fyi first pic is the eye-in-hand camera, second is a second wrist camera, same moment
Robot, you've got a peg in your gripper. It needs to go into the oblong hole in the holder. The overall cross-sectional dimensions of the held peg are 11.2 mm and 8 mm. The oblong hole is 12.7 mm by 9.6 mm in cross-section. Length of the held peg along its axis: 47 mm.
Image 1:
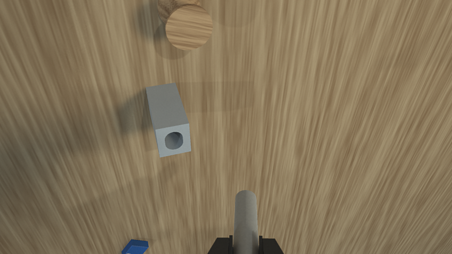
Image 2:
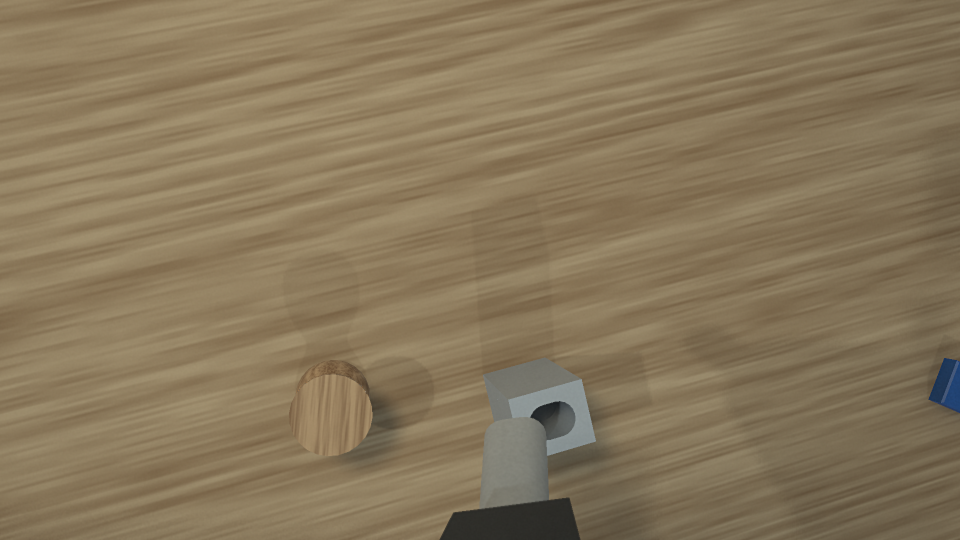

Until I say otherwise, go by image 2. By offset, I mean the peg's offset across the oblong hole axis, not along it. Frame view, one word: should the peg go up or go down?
down
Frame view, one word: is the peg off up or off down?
up
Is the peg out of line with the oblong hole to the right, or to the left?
left
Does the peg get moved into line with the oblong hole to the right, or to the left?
right
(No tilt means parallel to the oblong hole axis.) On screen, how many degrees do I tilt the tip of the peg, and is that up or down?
23°, down
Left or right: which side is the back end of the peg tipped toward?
Left
